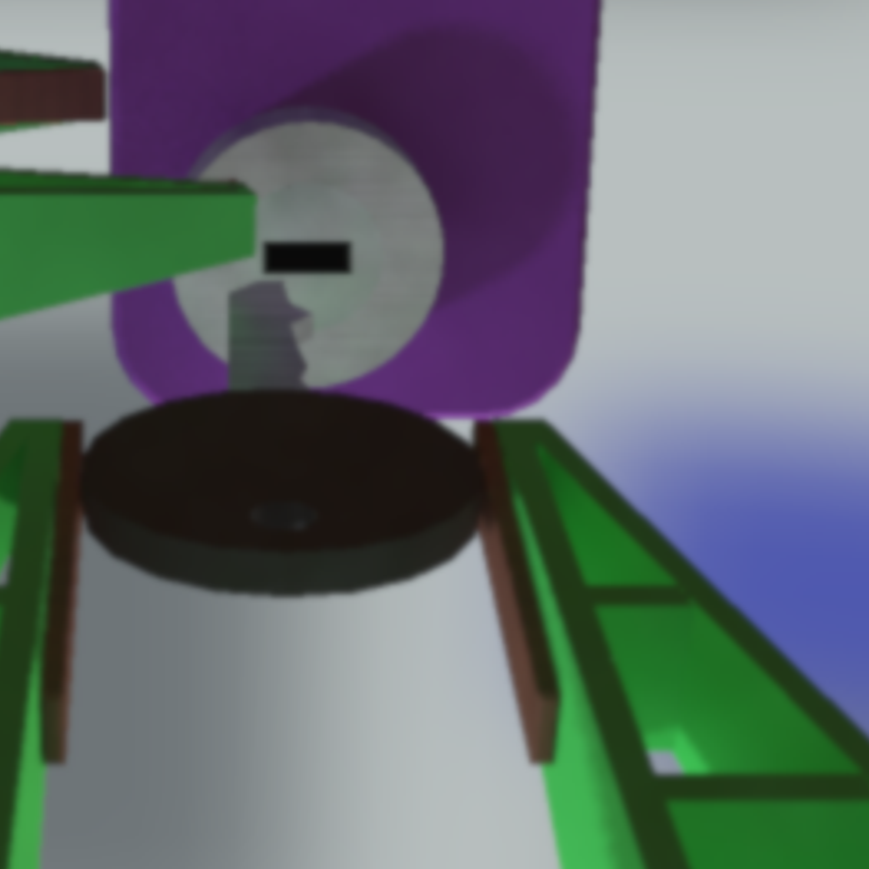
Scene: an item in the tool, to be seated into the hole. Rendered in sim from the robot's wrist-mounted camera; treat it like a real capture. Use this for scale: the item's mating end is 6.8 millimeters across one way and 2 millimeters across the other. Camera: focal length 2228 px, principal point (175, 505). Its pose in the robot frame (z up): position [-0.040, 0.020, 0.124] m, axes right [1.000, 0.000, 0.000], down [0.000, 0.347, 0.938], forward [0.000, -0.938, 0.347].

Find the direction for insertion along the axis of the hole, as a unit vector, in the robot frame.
[0.00, -1.00, 0.00]
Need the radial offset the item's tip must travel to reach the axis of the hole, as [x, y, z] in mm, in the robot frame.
[3.5, 0.0, -0.1]
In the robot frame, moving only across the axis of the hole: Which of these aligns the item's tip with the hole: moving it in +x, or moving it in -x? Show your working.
Move right ≈ 3.5 mm, along [1.00, 0.00, 0.00]
Move down in the image ≈ -0.1 mm, along [0.00, 0.00, 1.00]
x: 3.5 × 1.0 + -0.1 × 0.0 = 3.5 mm
Answer: +x
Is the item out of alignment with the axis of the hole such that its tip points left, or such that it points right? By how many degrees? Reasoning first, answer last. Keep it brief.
Tip at (270, 292)
30 mm back along its center line: (278, 443)
If it were straight, that would be at (288, 408)
The difference has a component of 9.1 px left
At about 14.9 px/mm, that's 9.1 / 14.9 = 0.6 mm
Its rear end leans asin(0.6 / 30) = 1° that way, so its tip points right
Answer: right, 1°
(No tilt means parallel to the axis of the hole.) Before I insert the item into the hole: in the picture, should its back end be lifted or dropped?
Lifted
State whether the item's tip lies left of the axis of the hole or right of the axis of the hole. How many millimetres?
left, 3.5 mm
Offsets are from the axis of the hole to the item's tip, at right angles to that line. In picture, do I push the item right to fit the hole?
Yes
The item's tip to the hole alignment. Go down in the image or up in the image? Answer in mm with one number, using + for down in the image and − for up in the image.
-0.1
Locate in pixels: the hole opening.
(307, 257)
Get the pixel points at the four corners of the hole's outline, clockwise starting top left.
(262, 241), (352, 241), (351, 274), (261, 274)
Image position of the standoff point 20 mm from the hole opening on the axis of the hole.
(321, 321)
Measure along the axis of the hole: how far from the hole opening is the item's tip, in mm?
Unclear when looking along the axis: roughly 5 to 25 mm. A look from the side would settle it.
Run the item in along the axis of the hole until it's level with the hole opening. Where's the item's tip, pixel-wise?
(265, 258)
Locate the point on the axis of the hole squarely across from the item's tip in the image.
(314, 291)
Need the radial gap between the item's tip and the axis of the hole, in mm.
3.5 mm
